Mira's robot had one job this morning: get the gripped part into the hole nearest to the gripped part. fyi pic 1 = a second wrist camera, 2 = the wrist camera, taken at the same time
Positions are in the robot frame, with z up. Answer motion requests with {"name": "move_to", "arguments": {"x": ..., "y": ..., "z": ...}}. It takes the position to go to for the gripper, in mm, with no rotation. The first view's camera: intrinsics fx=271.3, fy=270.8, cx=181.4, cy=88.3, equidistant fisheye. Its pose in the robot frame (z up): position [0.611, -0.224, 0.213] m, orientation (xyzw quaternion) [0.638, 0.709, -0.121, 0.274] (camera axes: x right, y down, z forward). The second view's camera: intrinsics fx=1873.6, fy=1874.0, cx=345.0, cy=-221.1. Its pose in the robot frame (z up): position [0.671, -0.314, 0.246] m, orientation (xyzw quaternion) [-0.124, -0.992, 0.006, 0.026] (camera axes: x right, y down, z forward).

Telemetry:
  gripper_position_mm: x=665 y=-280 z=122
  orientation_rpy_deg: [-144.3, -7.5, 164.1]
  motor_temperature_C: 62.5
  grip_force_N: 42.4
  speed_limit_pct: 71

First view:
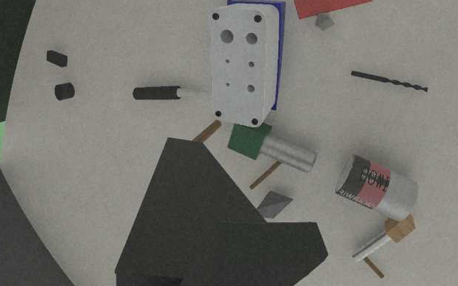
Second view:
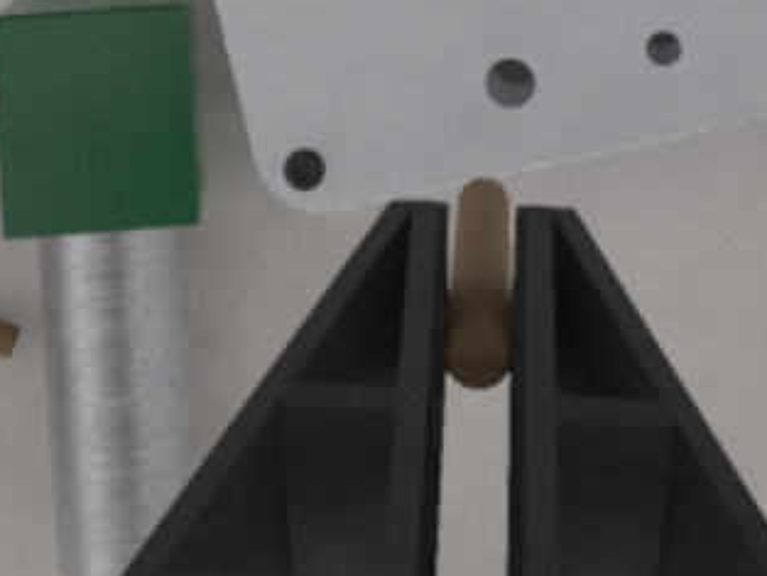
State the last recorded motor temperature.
62.5 C
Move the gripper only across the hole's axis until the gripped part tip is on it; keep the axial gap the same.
{"name": "move_to", "arguments": {"x": 666, "y": -280, "z": 122}}
